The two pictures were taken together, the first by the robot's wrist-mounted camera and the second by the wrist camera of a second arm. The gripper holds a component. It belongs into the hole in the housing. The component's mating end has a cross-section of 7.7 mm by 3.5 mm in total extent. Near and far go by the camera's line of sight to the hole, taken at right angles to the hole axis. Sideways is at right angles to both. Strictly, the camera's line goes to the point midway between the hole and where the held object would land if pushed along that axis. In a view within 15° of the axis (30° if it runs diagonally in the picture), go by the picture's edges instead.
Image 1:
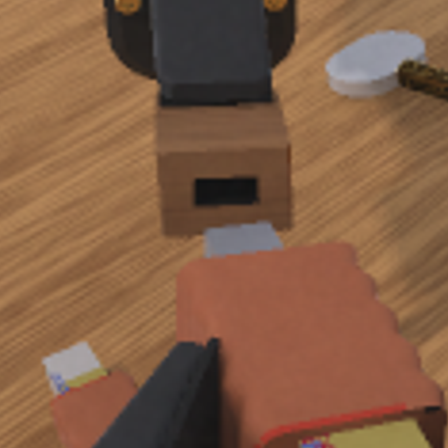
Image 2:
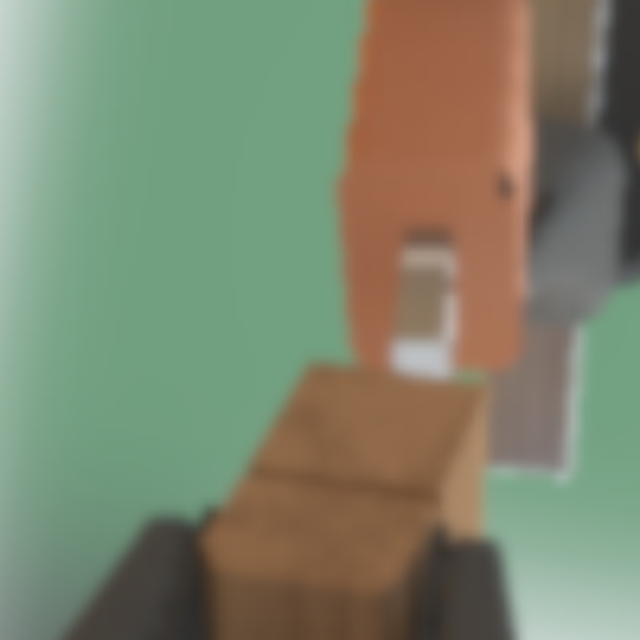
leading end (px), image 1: (236, 237)
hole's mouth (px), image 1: (226, 191)
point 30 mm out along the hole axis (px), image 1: (238, 295)
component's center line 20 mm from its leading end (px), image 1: (285, 334)
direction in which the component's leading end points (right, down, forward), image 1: [-0.45, -0.50, 0.74]
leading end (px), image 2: (419, 383)
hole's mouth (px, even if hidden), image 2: (397, 474)
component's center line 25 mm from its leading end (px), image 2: (440, 181)
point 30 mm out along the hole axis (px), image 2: (489, 284)
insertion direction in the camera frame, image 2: [-0.15, 0.41, -0.90]
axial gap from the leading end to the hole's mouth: 11.6 mm
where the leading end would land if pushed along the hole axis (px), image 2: (379, 464)
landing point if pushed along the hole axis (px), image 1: (231, 200)
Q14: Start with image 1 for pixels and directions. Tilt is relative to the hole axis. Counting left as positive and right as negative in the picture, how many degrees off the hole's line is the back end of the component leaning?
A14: -11°
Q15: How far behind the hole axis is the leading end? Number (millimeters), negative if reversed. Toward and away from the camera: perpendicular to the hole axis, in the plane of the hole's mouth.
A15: 1.3
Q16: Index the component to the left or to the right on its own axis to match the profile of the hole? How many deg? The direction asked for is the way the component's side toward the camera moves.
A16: left, 3°
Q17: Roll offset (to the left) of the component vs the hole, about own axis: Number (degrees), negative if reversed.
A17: -3
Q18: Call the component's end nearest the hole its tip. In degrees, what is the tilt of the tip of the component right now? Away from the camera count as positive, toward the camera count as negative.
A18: -11°
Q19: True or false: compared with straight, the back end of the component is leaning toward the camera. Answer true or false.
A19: false
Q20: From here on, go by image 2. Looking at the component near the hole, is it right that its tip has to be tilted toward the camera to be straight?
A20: Yes
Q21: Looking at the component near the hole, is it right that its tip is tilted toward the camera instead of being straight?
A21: No
